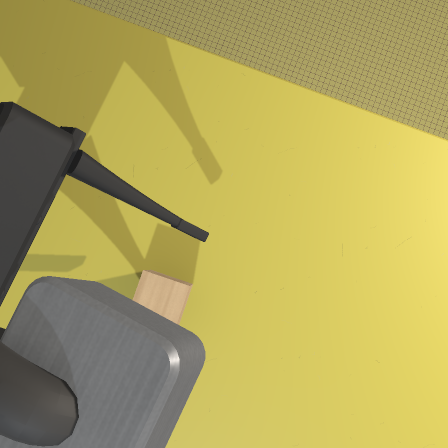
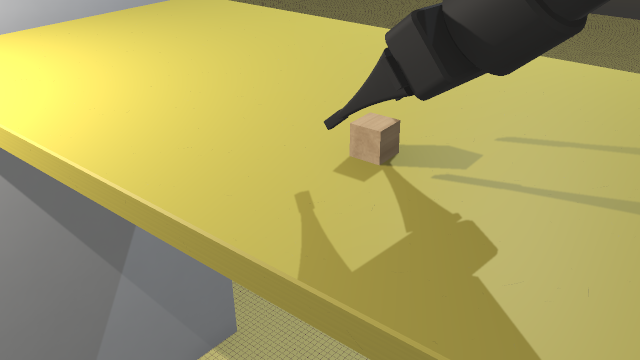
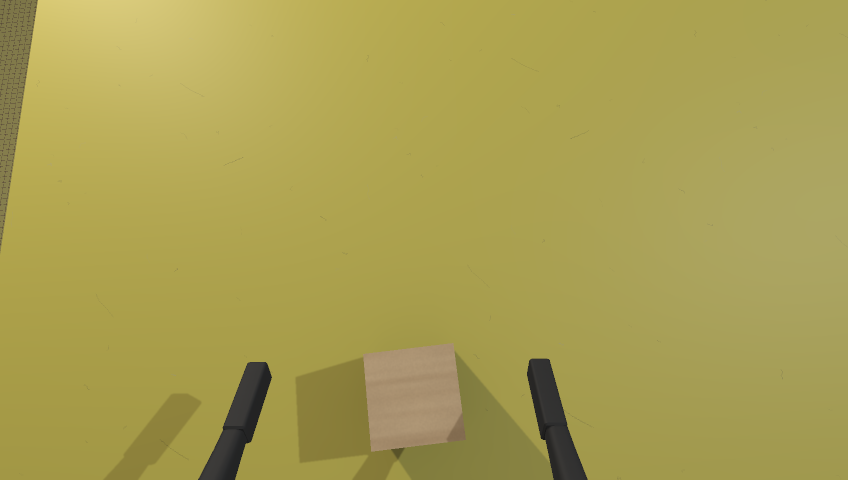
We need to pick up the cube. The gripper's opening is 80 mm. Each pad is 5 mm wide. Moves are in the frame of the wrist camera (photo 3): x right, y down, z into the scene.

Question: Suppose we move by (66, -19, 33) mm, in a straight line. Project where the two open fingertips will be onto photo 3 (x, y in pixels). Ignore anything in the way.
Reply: (471, 294) and (682, 291)

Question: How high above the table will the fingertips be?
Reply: 11 mm

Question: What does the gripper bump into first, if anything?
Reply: The cube

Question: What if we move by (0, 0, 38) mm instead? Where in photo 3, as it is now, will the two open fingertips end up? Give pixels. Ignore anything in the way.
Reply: (302, 342) and (505, 339)

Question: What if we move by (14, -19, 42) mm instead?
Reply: (340, 293) and (539, 290)
